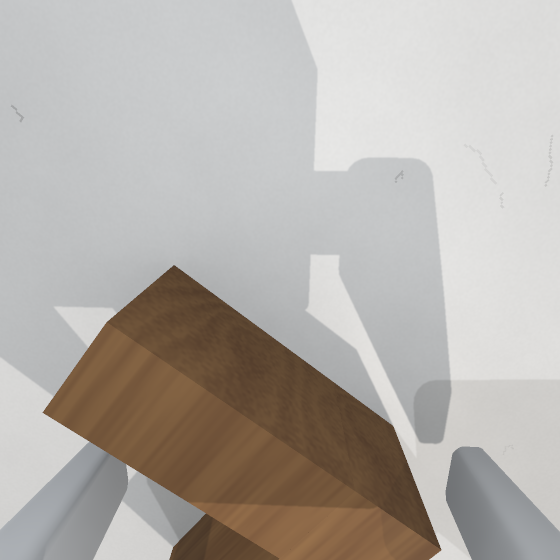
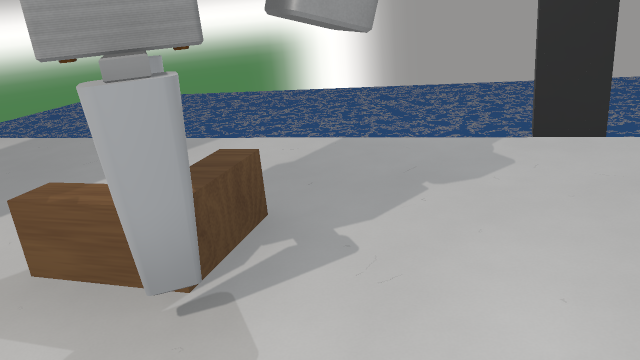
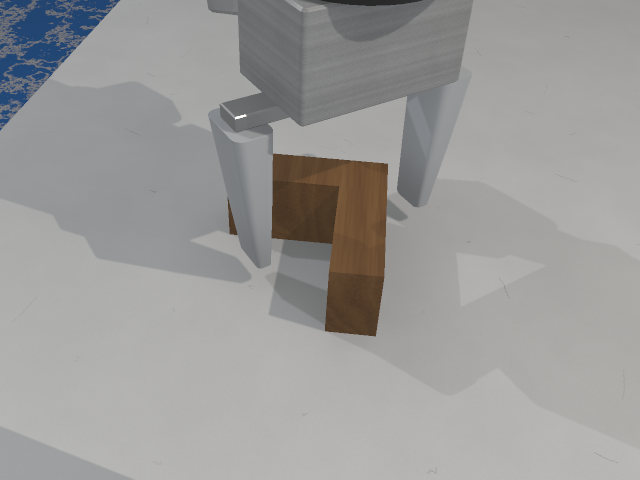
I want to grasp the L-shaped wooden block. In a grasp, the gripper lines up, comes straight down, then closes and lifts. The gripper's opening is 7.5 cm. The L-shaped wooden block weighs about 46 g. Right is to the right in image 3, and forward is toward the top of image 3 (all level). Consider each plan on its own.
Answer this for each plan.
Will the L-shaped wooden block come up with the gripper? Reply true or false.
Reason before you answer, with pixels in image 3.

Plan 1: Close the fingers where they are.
Open fingertips: (262, 254) and (406, 200)
Their height above the table: 1.1 cm
Way in: clear.
The fingers overlap it by 2.1 cm from their tips.
Width at the pads: 3.9 cm
Once gripped, the pads press on it about 20° from head-on.
Weight: about 46 g
Center of mass: (328, 223), 1.5 cm horizontally from the middle of where it's gripped
The pads can hold that.
Answer: true

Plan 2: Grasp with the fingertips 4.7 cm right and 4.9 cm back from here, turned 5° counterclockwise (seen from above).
Open fingertips: (389, 354) and (526, 272)
Their height above the table: 1.1 cm
Way in: clear.
Between the pads: nothing. They close 0.8 cm to the side of it.
Answer: false

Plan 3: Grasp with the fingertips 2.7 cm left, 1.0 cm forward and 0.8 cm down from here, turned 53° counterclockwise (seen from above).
Open fingertips: (265, 280) and (288, 175)
Their height above the table: 0.3 cm
Way in: clear.
The fingers overlap it by 2.9 cm from their tips.
Width at the pads: 1.9 cm
Once gripped, the pads press on it head-on.
Weight: about 46 g
Center of mass: (328, 223), 2.8 cm horizontally from the middle of where it's gripped
The pads can hold that.
Answer: true

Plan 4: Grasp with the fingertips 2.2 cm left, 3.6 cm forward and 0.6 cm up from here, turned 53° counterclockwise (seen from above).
Open fingertips: (279, 213) and (299, 123)
Their height above the table: 1.7 cm
Way in: clear.
The fingers overlap it by 1.5 cm from their tips.
Width at the pads: 2.4 cm
Once gripped, the pads press on it head-on.
Weight: about 46 g
Center of mass: (328, 223), 2.6 cm horizontally from the middle of where it's gripped
The pads can hold that.
Answer: true

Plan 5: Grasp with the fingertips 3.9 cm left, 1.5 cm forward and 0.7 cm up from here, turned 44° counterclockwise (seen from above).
Open fingertips: (222, 241) and (275, 144)
Their height above the table: 1.8 cm
Way in: clear.
The fingers overlap it by 1.4 cm from their tips.
Width at the pads: 2.1 cm
Once gripped, the pads press on it head-on.
Weight: about 46 g
Center of mass: (328, 223), 4.0 cm horizontally from the middle of where it's gripped
The pads can hold that.
Answer: true

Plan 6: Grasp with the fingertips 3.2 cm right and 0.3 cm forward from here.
Open fingertips: (339, 251) and (473, 198)
Their height above the table: 1.1 cm
Way in: a finger hits the L-shaped wooden block at (335, 221).
Answer: false

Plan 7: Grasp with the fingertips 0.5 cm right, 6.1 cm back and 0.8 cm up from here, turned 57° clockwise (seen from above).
Open fingertips: (265, 281) and (457, 351)
Their height above the table: 1.9 cm
Way in: clear.
The fingers overlap it by 1.3 cm from their tips.
They meet a corner or a slope.
That's too steep for friction to hold.
Answer: false

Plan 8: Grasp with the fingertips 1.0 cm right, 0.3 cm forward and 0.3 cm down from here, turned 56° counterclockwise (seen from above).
Open fingertips: (362, 288) and (358, 179)
Their height above the table: 0.7 cm
Way in: a finger hits the L-shaped wooden block at (352, 242).
Answer: false
